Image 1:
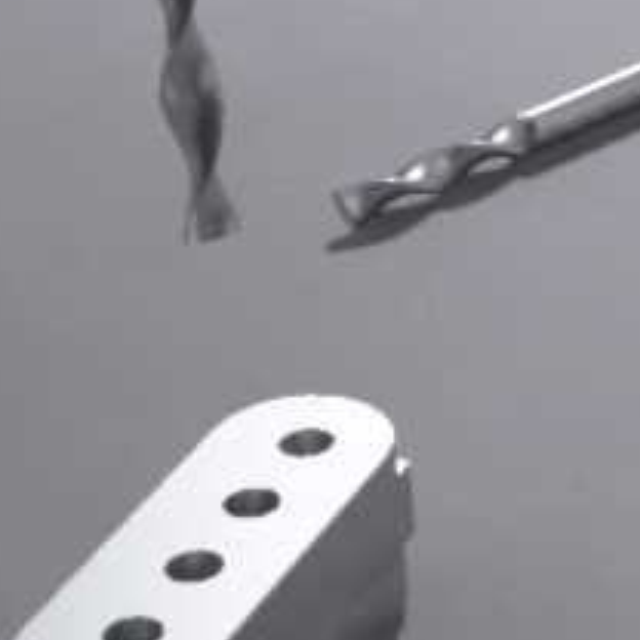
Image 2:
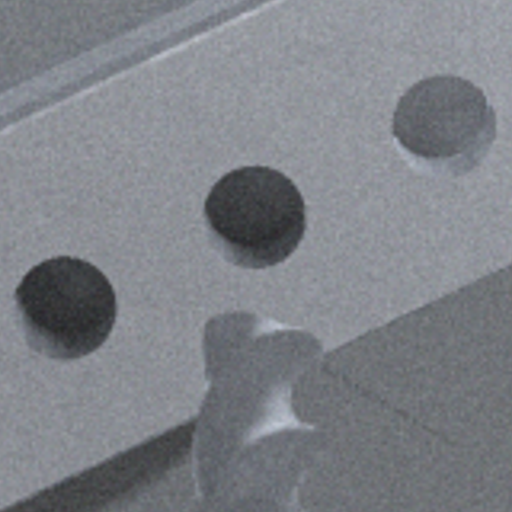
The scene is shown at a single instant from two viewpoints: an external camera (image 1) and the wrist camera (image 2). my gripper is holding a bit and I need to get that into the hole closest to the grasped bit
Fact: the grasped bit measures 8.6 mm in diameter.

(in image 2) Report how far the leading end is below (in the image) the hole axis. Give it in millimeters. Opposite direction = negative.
-2
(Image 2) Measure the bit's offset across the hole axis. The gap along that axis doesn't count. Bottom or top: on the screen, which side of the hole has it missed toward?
top
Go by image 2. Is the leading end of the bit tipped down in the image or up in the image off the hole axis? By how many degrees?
down, 1 degree
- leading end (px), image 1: [212, 234]
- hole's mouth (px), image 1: [252, 502]
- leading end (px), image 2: [262, 344]
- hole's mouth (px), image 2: [254, 217]
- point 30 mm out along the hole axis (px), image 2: [259, 315]
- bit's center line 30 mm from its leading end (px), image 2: [262, 483]
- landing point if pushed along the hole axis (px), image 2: [254, 200]
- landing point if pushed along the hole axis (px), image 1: [246, 499]
